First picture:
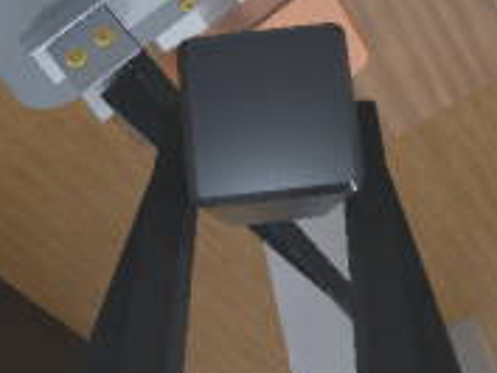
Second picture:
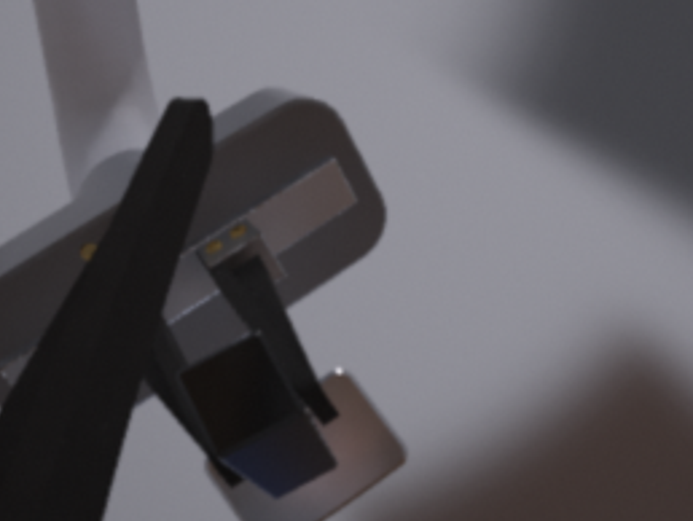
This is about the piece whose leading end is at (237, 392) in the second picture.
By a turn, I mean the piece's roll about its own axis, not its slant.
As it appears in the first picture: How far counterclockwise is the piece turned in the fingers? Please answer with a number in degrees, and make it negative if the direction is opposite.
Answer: 6.4
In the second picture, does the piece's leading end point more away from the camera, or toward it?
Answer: toward
